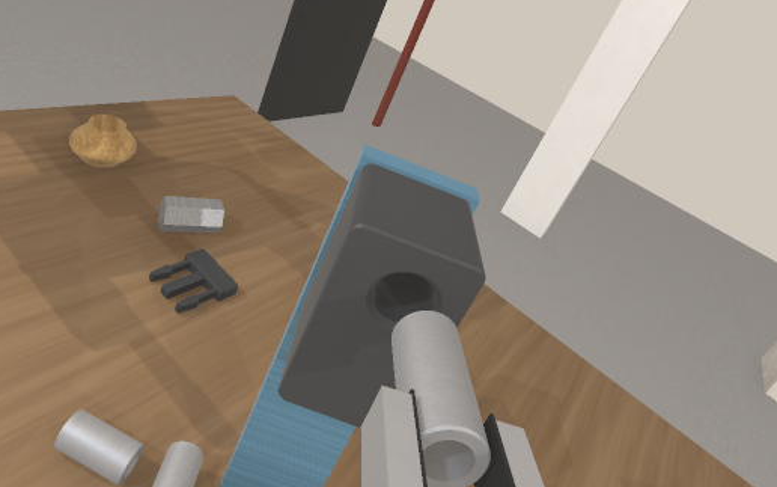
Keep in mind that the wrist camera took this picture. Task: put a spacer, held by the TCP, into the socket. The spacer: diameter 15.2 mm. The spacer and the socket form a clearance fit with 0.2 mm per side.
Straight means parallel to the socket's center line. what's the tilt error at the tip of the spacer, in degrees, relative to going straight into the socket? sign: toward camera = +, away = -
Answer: -2.1°
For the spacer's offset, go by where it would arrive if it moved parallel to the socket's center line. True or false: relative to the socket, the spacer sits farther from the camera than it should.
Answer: True
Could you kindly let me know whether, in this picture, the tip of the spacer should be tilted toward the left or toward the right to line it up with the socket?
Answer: The tip should be tilted toward the right.
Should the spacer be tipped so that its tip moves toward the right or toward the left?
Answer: Its tip should move toward the right.
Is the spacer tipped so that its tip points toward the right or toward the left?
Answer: Its tip points toward the left.
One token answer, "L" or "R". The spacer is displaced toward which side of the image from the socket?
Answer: R
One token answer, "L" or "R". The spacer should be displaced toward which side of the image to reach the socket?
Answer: L
